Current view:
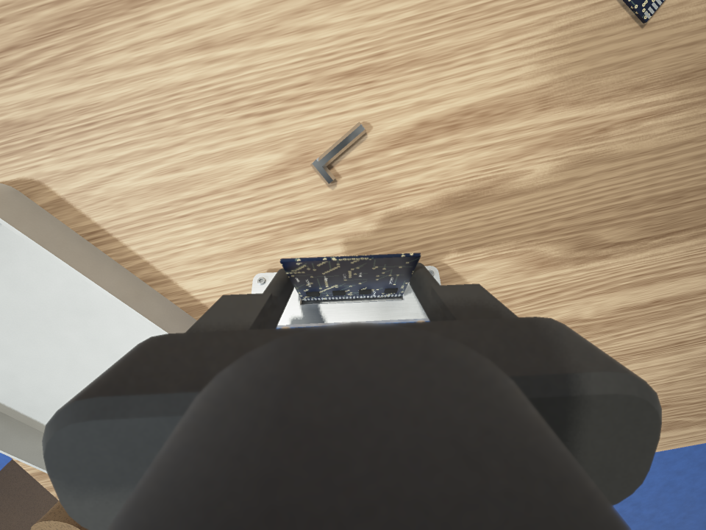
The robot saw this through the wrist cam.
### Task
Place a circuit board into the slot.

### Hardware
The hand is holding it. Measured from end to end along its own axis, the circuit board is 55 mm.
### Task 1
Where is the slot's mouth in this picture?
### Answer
[352, 299]
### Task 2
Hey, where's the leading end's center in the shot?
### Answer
[352, 297]
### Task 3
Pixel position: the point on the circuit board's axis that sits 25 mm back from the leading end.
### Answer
[351, 282]
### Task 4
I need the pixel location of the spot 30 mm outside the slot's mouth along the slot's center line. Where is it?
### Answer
[351, 281]
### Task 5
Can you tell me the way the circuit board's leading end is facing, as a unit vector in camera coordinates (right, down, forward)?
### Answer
[0.00, 0.42, 0.91]
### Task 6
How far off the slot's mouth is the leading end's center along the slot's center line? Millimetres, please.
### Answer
1.6 mm
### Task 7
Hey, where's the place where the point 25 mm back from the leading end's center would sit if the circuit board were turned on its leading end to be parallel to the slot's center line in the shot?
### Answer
[351, 282]
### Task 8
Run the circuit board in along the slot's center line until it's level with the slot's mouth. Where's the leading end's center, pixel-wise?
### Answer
[352, 298]
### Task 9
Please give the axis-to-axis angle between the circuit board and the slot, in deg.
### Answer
0
